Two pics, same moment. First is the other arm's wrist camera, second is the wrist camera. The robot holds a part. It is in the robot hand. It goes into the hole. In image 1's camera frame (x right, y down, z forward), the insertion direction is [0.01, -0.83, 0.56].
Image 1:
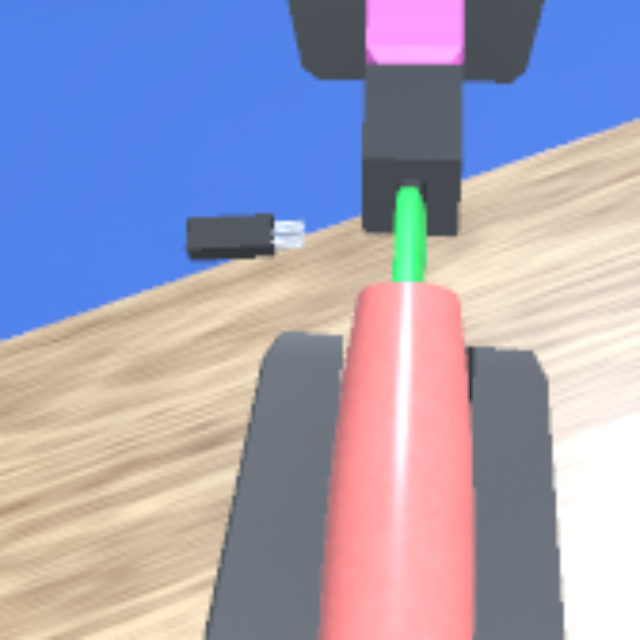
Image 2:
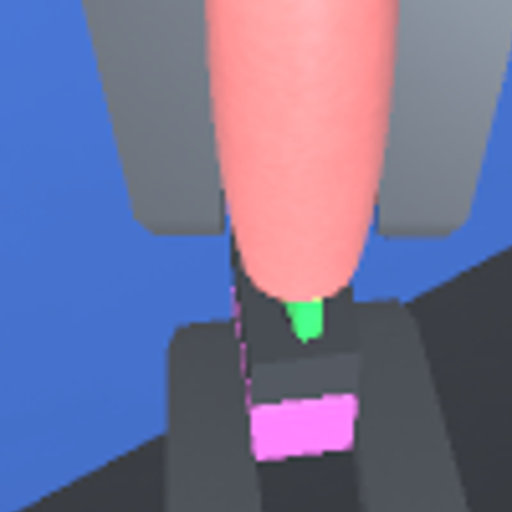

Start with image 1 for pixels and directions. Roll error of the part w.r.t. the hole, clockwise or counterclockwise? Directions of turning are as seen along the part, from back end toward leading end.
Counterclockwise

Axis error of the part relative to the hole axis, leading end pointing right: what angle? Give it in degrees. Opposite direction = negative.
+0.8

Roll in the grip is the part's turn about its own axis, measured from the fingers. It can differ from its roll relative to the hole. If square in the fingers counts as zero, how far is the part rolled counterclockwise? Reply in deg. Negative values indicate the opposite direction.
+18.5

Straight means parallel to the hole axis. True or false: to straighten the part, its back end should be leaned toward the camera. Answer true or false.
true

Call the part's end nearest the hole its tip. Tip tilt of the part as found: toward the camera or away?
As found, the tip is tilted 9.9° toward the camera.

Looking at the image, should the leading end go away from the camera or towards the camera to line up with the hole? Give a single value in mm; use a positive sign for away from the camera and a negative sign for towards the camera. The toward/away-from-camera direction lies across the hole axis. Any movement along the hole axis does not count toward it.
+2.8
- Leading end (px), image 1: (412, 198)
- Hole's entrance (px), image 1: (411, 198)
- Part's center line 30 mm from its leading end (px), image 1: (397, 602)
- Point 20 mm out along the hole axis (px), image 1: (406, 435)
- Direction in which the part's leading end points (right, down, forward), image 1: [0.03, -0.91, 0.41]
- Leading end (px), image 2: (300, 314)
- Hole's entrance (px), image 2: (295, 284)
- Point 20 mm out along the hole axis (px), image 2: (298, 164)
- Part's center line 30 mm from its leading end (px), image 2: (301, 42)
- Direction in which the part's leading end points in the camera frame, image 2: [0.01, 0.48, 0.88]
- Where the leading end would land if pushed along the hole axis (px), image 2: (299, 323)
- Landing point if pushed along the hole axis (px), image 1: (412, 178)

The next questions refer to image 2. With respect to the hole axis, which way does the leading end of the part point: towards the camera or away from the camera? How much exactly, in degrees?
Towards, 9.9 deg

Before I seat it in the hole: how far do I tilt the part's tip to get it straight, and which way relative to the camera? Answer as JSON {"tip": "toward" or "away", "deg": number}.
{"tip": "away", "deg": 9.9}

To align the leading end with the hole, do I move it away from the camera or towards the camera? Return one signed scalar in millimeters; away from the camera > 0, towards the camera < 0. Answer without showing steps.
+2.8

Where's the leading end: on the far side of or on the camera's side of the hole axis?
Camera's side
